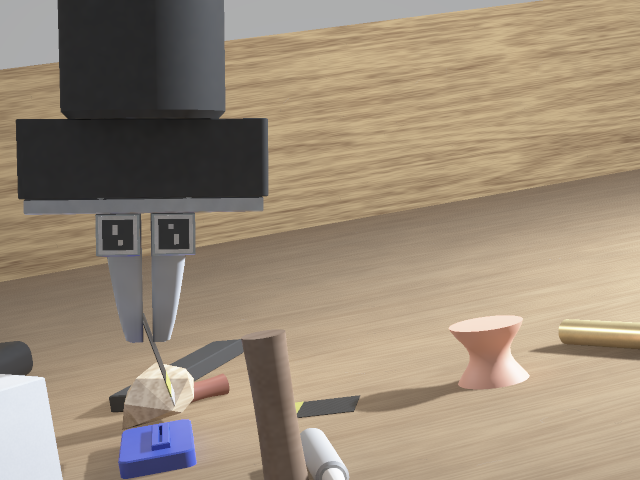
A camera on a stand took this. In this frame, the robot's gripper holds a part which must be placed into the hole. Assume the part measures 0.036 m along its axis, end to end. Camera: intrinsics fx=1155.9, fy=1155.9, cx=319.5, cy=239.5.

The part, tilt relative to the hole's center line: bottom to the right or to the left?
Right
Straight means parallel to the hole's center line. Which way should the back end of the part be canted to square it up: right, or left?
It should be canted right.
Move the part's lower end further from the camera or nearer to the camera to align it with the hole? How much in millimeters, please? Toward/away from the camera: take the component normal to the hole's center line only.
Nearer, 4.5 mm
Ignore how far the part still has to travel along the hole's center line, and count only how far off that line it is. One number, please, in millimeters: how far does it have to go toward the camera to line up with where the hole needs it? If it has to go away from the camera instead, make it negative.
+4.5 mm
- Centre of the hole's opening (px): (160, 433)
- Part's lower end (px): (174, 399)
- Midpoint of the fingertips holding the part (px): (148, 341)
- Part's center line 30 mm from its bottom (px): (148, 330)
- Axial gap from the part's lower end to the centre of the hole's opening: 11.7 mm
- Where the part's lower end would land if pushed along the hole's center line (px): (178, 427)
